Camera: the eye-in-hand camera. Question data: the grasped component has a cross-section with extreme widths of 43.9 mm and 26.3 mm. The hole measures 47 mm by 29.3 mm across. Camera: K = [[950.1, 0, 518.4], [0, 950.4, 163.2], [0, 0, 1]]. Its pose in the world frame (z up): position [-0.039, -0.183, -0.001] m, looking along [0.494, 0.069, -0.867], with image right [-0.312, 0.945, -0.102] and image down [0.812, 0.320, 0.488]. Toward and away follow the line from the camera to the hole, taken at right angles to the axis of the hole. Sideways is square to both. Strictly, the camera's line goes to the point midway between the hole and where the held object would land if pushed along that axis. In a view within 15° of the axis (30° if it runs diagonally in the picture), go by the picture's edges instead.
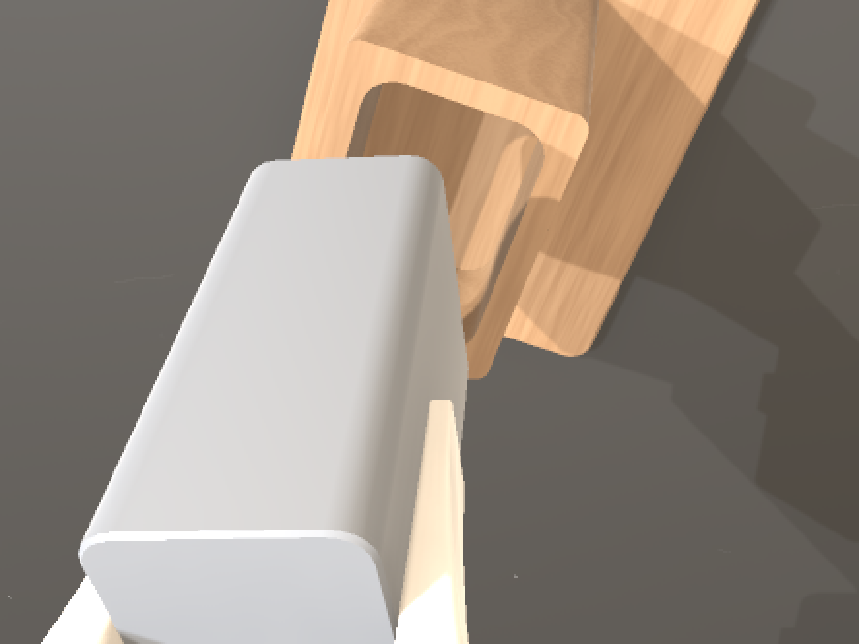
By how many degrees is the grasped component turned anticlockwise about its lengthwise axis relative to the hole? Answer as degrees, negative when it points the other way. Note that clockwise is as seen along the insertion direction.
21.7
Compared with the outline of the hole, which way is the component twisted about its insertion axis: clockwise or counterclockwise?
It's twisted counterclockwise.
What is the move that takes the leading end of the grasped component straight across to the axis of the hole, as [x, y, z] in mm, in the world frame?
[0.4, 4.7, 0.0]
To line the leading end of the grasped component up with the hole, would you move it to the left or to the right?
Right
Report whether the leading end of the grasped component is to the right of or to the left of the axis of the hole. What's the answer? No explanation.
Left
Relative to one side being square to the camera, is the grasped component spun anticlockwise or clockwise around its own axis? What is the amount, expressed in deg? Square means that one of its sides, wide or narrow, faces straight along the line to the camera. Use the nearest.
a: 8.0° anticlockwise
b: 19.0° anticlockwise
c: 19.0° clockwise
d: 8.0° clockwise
b
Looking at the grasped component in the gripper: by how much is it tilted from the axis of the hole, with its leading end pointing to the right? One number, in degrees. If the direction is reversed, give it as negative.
-5.5
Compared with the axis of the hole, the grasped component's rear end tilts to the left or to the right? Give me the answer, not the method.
Right
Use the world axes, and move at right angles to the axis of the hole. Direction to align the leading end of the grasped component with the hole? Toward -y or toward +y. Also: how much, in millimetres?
4.7 mm +y
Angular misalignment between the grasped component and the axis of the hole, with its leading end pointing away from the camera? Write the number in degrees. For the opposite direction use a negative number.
-2.9
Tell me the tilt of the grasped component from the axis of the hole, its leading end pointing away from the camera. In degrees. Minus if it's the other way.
-2.9
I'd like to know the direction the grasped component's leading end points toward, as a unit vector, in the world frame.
[-0.05, -0.09, -0.99]
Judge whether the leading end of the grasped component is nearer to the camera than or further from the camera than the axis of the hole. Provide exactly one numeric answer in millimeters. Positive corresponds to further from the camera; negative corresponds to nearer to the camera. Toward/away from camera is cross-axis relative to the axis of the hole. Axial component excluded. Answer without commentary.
-0.2
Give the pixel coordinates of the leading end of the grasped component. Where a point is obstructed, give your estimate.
x=367, y=282
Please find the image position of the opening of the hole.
x=421, y=226
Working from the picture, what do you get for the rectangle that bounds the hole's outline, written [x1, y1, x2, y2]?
[305, 71, 554, 357]
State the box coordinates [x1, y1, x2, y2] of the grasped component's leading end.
[248, 155, 468, 387]
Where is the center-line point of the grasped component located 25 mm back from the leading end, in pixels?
x=334, y=417
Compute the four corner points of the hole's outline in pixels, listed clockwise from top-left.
x=369, y=71, x=554, y=135, x=466, y=357, x=305, y=305
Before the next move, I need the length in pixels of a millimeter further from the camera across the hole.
5.1
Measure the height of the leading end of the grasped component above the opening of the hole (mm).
18.2
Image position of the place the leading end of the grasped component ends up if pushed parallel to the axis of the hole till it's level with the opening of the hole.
x=394, y=214
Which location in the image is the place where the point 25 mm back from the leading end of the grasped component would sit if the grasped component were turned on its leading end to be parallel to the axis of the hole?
x=318, y=404
